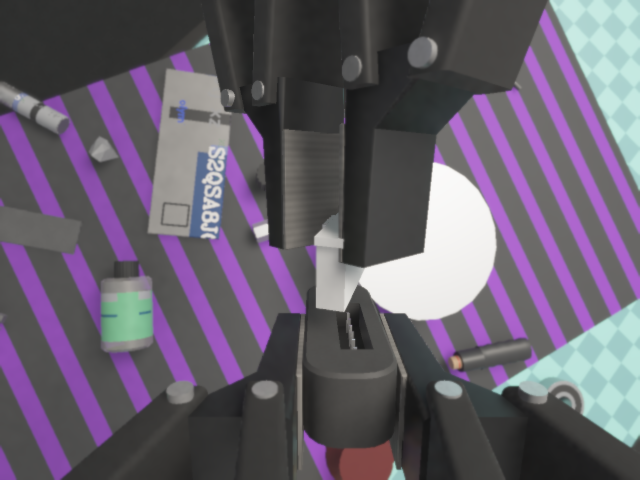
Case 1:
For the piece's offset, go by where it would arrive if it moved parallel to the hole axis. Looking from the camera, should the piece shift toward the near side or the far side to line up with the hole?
Near side
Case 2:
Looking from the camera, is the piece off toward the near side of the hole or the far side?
Far side
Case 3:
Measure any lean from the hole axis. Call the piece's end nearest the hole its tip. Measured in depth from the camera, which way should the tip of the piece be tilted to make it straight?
Toward the camera
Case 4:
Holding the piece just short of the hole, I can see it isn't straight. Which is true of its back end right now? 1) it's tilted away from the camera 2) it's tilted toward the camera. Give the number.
2
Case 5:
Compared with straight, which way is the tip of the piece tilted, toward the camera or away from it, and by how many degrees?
Away from the camera, 7°
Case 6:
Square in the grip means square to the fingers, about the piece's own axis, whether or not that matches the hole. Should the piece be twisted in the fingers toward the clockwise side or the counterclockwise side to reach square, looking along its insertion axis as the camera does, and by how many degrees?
the clockwise side, 30 degrees
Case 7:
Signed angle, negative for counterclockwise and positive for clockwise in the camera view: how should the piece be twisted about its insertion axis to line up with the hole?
-17°
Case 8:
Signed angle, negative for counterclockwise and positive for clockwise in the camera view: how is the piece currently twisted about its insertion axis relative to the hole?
17°
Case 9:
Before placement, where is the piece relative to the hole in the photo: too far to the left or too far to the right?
It's too far to the left.
